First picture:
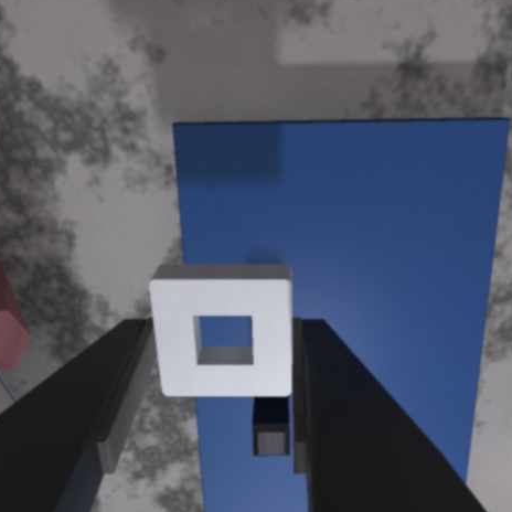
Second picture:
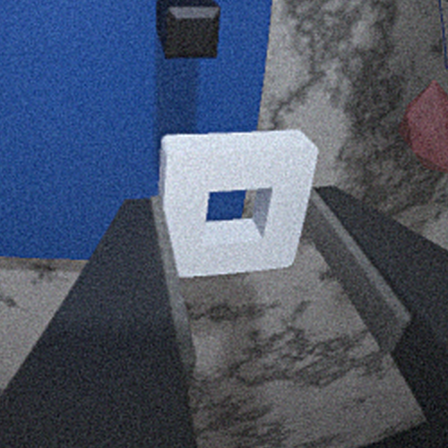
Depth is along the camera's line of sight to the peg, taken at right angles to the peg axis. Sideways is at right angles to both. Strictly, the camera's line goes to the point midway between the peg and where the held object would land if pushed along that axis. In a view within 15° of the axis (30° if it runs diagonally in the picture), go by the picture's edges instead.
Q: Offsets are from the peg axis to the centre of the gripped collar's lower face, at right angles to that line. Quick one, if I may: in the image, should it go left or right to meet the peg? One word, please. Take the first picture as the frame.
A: right

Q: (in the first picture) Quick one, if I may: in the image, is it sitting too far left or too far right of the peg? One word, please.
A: left

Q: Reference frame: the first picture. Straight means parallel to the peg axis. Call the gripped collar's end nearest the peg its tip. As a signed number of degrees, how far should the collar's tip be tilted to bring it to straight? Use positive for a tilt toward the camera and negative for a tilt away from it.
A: -7°

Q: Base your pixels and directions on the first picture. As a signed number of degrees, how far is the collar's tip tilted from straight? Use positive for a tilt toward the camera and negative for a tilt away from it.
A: +7°

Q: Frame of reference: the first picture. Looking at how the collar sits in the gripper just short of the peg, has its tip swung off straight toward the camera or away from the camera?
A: Its tip has swung 7° toward the camera.

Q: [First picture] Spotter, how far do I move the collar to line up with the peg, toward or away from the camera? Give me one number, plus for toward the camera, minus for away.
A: -27 mm

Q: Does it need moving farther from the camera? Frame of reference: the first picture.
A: Yes.
